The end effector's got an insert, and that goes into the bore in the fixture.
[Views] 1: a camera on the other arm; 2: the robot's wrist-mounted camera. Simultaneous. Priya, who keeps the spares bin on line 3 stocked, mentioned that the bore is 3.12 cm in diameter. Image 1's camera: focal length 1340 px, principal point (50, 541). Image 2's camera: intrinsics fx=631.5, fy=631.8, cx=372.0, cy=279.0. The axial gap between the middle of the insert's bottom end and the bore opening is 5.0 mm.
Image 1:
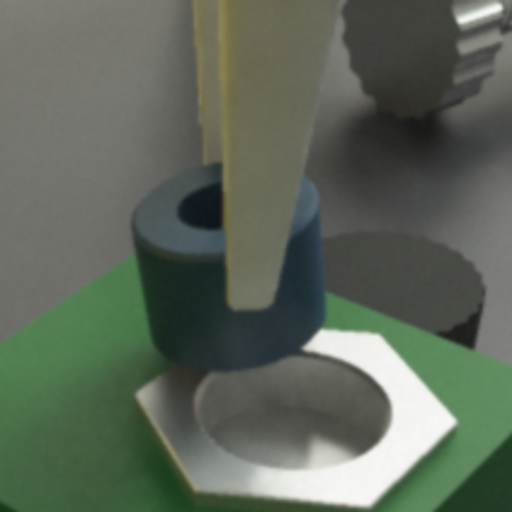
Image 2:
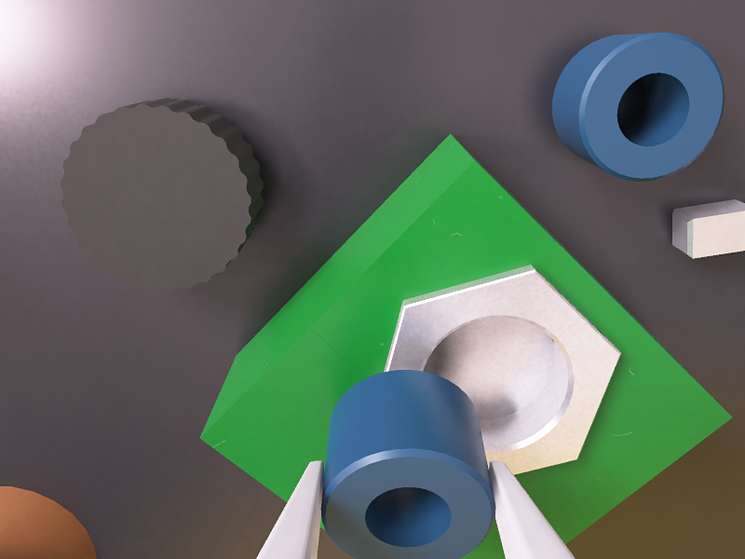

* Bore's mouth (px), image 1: (292, 406)
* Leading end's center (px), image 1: (237, 318)
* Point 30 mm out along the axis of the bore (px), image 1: (307, 249)
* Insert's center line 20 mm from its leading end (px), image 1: (224, 218)
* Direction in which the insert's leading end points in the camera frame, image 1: [0.20, 0.72, 0.67]
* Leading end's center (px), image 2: (404, 430)
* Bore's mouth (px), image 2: (495, 387)
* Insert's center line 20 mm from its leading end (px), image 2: (407, 507)
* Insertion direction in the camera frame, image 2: [0.00, -0.34, 0.94]
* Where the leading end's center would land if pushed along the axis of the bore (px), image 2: (403, 416)
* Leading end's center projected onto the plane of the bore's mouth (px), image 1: (235, 341)

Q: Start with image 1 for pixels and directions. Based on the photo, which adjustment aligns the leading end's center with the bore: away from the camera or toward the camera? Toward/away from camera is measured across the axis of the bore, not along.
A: Toward

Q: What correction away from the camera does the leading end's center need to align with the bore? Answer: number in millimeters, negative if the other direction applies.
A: -17.7

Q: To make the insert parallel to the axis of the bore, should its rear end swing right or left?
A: Right

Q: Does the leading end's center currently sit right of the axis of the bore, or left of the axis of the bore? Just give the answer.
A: Left
